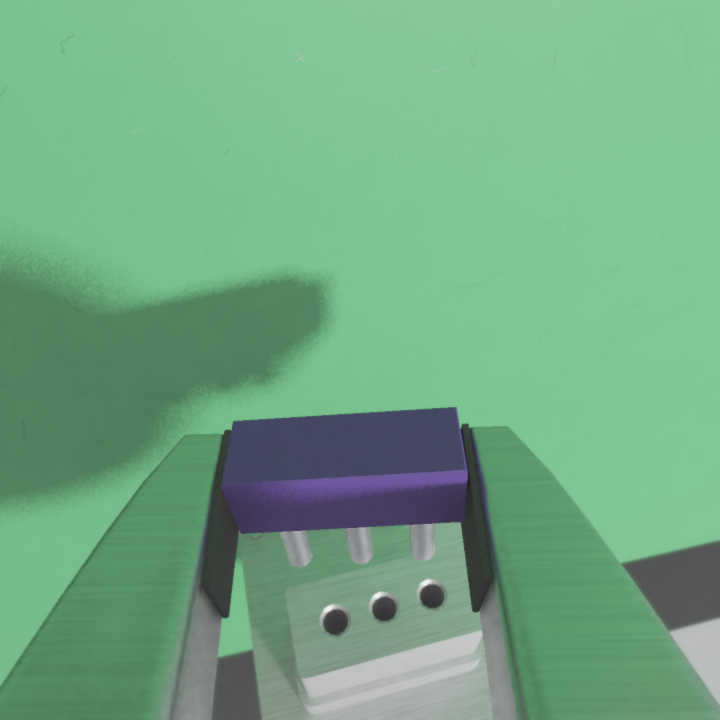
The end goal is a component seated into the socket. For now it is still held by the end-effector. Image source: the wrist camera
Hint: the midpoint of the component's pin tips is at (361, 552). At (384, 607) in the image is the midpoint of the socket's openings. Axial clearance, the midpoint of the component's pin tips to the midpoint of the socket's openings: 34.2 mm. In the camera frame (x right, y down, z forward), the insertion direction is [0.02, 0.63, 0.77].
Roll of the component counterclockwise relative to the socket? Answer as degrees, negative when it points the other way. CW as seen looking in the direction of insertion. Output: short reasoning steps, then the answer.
Across its leading end, its midline runs from (289, 556) to (433, 548)
Matched to the socket, that would run from (290, 571) to (430, 534)
So it's rolled about 13° clockwise
Answer: -13

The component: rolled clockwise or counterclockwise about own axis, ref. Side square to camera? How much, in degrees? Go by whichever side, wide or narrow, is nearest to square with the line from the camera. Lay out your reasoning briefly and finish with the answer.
Across its leading end, its midline runs from (289, 556) to (433, 548)
Square to the camera, that would run from (289, 565) to (432, 539)
So it's rolled about 8° clockwise
Answer: Clockwise, 8 deg

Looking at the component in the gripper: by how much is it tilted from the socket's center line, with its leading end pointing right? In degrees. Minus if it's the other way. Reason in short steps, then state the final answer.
Leading end at (361, 552)
30 mm back along its center line: (346, 460)
If it were straight, that would be at (357, 479)
The difference has a component of 11.5 px left
At about 6.27 px/mm, that's 11.5 / 6.27 = 1.8 mm
Its tail end leans asin(1.8 / 30) = 3° that way, so its leading end points right
Answer: 3

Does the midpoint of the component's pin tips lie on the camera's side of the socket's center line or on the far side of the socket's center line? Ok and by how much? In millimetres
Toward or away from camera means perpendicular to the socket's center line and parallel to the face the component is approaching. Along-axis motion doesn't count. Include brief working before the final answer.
Leading end at (361, 552), socket at (384, 607)
Gap along the axis ≈ 34.2 mm
Pushed straight in, it lands at (364, 607)
Its miss has a component of 0.2 px towards the camera
Scale that way ≈ 4.32 px/mm
Offset = 0.2 / 4.32 = 0.0 mm
Answer: 0.0 mm

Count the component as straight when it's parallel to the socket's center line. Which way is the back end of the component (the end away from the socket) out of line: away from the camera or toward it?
Away from the camera

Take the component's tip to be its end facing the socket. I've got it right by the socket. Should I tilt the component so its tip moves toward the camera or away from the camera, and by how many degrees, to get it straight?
Tip away from the camera, 7°
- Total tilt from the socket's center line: 8 deg
